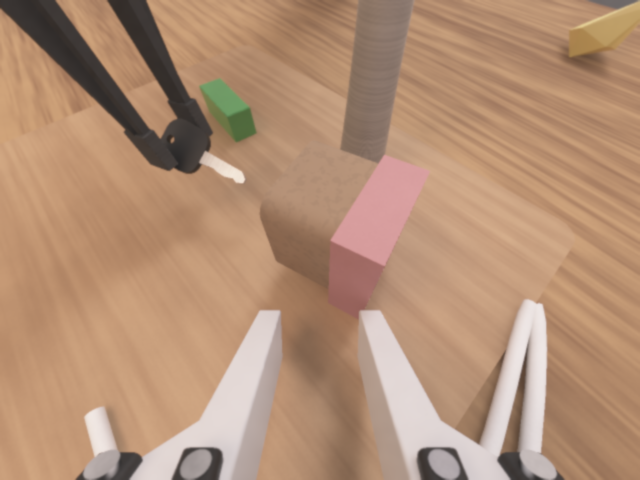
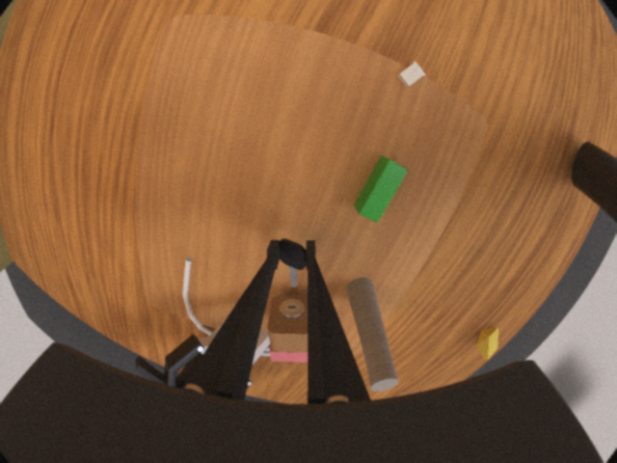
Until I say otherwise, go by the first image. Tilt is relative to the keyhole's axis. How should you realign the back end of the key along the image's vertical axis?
Tilt it down
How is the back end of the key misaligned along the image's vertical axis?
Tilted up
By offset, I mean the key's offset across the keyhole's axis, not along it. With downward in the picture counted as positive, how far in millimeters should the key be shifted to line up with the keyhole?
+3.8 mm
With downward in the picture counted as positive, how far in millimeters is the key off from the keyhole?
-3.8 mm
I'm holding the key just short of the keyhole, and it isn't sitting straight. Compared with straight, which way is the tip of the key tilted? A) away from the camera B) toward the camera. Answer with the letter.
A
